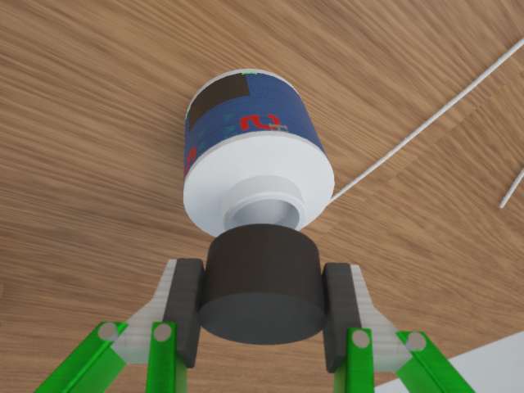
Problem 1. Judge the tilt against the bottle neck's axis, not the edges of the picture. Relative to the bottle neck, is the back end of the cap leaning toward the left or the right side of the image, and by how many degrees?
Toward the left side, 9.7 degrees
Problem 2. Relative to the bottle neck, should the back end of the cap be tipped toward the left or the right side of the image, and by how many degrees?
Toward the right side, 9.7 degrees
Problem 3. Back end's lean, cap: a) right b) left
b
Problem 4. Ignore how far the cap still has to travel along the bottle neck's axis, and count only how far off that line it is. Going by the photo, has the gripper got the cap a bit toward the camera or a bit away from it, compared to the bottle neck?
A bit toward the camera, 2.8 mm.
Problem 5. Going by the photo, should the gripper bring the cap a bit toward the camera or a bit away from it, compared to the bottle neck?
A bit away from the camera, 2.8 mm.
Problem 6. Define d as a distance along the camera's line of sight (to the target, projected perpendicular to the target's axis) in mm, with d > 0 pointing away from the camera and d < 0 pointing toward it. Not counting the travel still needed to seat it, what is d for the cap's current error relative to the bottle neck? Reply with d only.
-2.8
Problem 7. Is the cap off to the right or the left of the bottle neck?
It's off to the left.
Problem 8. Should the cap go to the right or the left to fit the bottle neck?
It should go to the right.
